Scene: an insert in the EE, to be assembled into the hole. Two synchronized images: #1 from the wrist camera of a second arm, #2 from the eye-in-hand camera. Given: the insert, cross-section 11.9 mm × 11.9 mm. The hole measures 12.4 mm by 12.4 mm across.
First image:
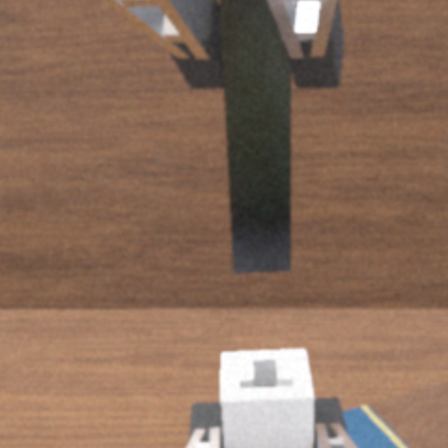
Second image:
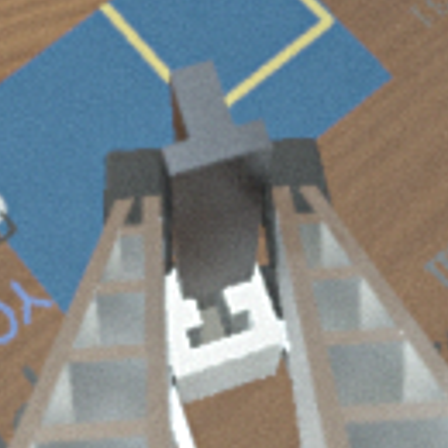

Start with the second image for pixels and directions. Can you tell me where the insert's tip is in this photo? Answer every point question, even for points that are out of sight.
(207, 256)
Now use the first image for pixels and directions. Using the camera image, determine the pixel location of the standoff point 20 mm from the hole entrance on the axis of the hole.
(263, 293)
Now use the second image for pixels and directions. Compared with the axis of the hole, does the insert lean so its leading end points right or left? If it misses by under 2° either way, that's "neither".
neither
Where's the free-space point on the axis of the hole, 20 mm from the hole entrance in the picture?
(213, 281)
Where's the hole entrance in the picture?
(212, 306)
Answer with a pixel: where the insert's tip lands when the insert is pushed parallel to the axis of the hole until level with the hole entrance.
(207, 291)
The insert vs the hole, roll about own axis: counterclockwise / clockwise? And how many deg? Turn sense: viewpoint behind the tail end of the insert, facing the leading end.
Clockwise, 2°
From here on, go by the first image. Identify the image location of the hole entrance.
(265, 373)
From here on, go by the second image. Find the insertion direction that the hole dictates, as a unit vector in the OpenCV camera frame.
[0.06, 0.34, 0.94]
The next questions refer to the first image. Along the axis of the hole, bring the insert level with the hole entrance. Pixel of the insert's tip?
(264, 366)
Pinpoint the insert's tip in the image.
(261, 260)
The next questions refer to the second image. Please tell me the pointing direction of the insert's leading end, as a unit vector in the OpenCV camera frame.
[0.06, 0.34, 0.94]
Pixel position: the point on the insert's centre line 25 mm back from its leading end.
(206, 214)
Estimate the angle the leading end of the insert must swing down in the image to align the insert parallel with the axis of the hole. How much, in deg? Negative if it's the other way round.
0
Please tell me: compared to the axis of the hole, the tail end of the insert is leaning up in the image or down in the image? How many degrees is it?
0°
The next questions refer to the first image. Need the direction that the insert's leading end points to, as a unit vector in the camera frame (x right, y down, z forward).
[0.05, 0.83, 0.56]
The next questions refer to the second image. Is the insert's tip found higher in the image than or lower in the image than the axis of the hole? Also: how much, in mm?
Higher, 2.6 mm
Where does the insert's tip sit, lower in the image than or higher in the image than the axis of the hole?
Higher
